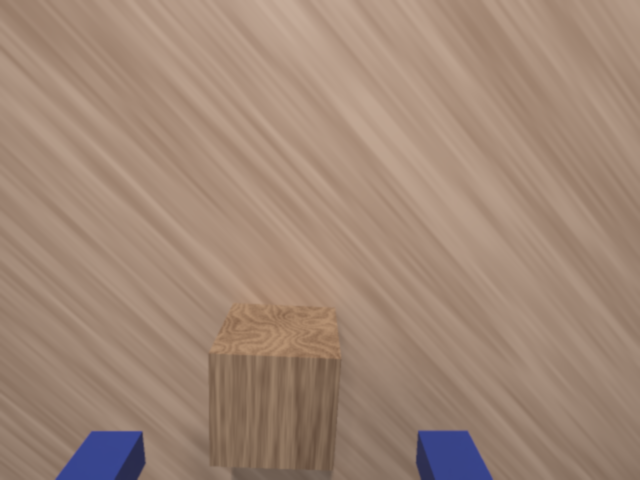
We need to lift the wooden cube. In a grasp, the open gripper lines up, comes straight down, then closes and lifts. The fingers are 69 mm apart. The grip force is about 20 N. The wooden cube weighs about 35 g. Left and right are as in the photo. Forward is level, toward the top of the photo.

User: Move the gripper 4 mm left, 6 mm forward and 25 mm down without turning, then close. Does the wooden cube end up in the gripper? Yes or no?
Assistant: Yes
